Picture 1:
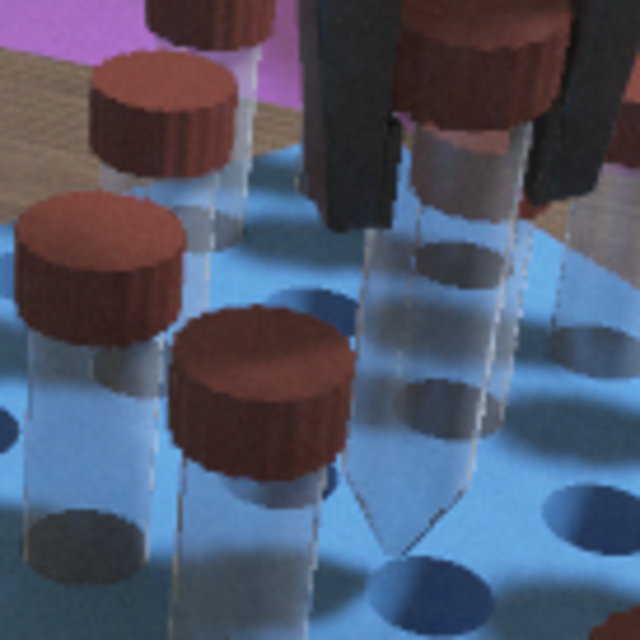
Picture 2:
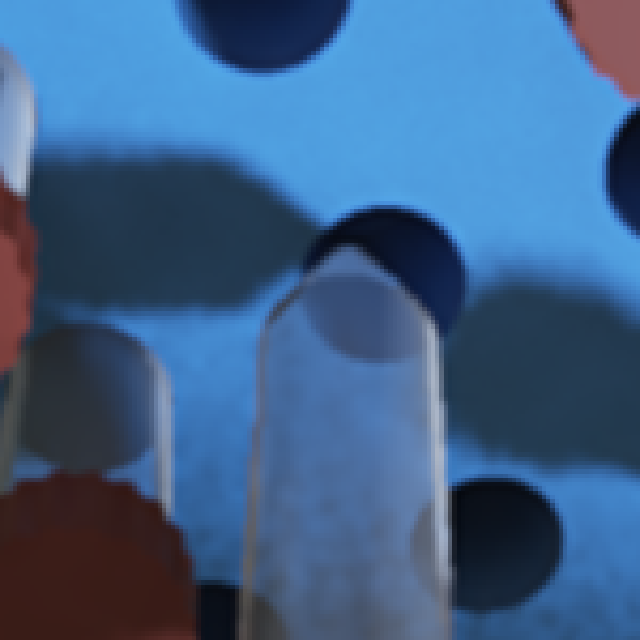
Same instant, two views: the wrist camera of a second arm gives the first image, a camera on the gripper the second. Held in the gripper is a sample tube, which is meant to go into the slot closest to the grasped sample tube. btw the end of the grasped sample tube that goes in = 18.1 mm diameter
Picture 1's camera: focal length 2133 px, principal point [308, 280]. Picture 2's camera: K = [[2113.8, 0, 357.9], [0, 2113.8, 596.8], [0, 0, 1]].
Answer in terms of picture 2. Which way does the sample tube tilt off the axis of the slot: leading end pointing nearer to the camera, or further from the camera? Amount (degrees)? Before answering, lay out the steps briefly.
Leading end at [348, 266]
50 mm back along its center line: [346, 565]
If it were straight, that would be at [393, 474]
The difference has a component of 83.1 px further from the camera
At about 10.14 px/mm, that's 83.1 / 10.14 = 8.2 mm
Its tail end leans asin(8.2 / 50) = 9° that way, so its leading end points nearer to the camera
=> nearer, 9°
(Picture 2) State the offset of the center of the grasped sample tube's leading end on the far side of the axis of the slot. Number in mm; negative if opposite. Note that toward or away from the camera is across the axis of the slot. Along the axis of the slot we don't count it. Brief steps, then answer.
Picture 2: leading end at [348, 266], slot at [383, 285]
Picture 1: leading end at [395, 545], slot at [430, 595]
Let g be the gap along the axis, d the offset away from picture 2's camera, and s the offset to the right in picture 2
s ≈ -3.2 mm
In picture 2 it looks -2.9 mm out along the axis: 0.37 g + 0.93 d + 0.02 s = -2.9
In picture 1 it looks 6.2 mm out along the axis: 0.8 g - 0.47 d + 0.38 s = 6.2
Solving: g = 6.1 mm, d = -5.5 mm
=> -5.5
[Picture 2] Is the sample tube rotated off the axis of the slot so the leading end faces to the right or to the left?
right
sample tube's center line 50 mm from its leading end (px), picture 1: [433, 282]
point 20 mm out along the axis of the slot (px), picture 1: [447, 480]
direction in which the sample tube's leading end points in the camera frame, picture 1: [-0.07, 0.75, 0.65]
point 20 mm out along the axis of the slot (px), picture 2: [401, 357]
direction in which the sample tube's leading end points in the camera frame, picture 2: [0.00, -0.65, 0.76]
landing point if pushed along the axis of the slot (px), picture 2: [344, 246]
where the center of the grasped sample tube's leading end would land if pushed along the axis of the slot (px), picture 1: [390, 579]
